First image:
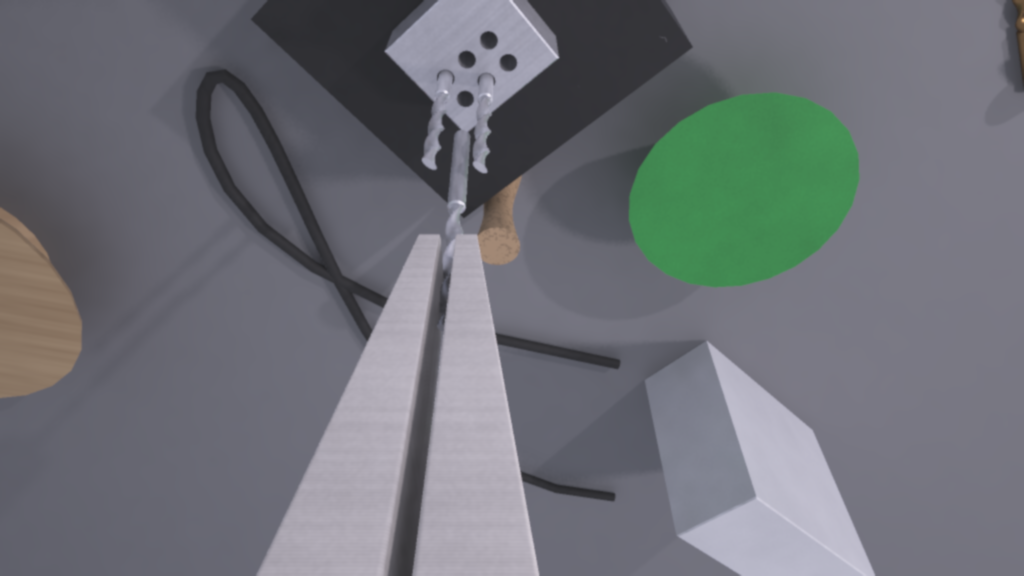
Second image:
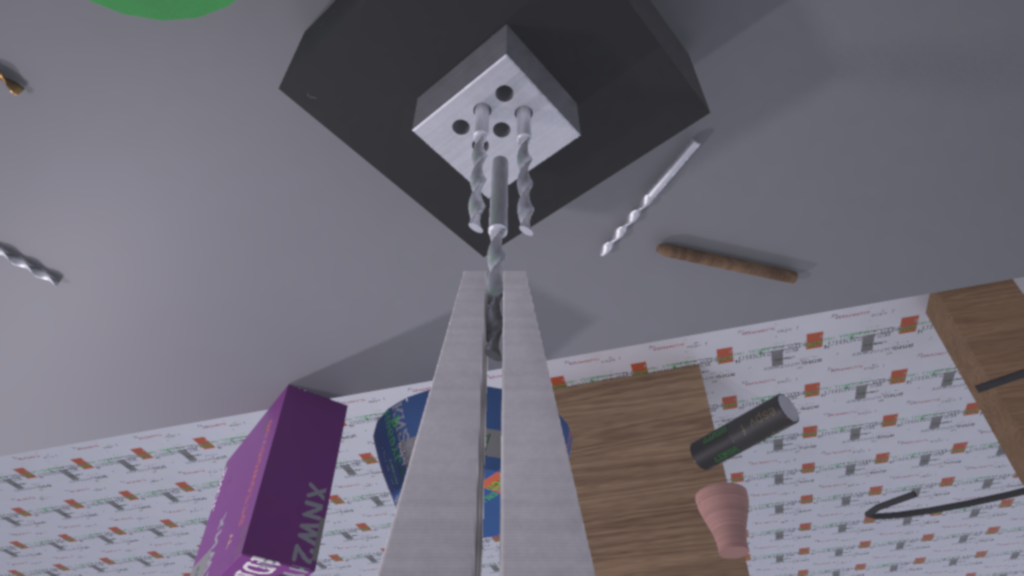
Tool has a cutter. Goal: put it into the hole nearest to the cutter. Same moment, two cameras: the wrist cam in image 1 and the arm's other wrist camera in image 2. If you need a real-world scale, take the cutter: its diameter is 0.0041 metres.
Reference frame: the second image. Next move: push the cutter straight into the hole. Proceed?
No. Swing the cutter's rear end 6° to the far side, pivoting on its leading end. Shift the cutter 0.8 mm right and 2.5 mm to the near side. Then push it straight in.

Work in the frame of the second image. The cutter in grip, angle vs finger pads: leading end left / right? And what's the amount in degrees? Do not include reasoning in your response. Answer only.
0°
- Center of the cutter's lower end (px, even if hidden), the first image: (462, 136)
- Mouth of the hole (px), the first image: (465, 98)
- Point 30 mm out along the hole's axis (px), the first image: (459, 147)
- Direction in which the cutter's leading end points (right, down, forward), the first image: [0.00, -0.70, 0.71]
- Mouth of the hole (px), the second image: (504, 93)
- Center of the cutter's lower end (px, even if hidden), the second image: (500, 162)
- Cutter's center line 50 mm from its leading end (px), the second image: (495, 292)
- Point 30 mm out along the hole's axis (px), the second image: (503, 157)
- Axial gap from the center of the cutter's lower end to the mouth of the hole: 28.7 mm
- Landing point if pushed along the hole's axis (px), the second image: (501, 101)
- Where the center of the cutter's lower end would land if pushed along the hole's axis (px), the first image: (467, 90)

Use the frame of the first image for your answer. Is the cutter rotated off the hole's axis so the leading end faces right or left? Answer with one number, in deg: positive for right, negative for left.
-1
